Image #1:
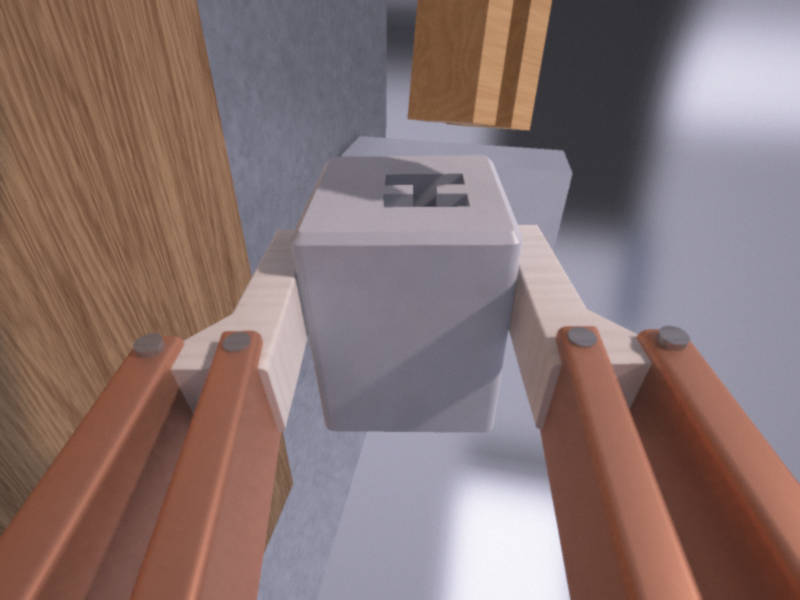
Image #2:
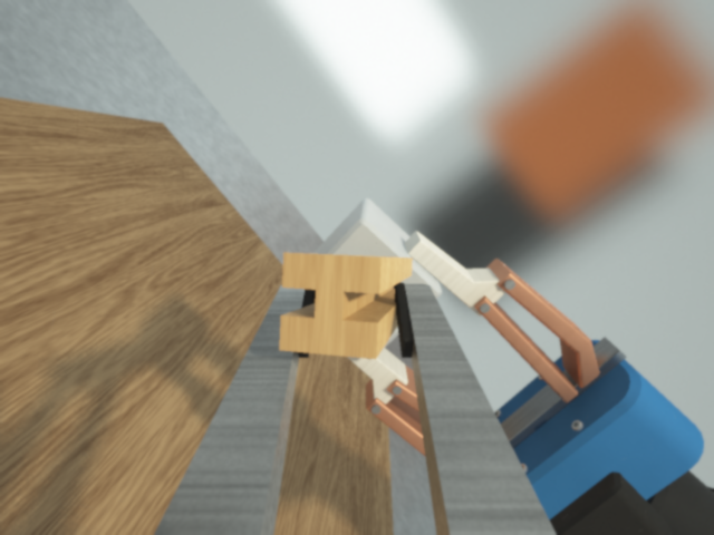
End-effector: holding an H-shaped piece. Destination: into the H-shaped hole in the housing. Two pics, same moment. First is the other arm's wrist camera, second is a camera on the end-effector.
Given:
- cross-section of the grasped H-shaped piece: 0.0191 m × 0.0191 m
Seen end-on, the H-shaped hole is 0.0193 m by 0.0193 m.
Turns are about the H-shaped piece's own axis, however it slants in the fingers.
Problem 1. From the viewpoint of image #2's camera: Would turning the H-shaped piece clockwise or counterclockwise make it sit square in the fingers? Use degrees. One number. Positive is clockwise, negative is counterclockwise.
-3
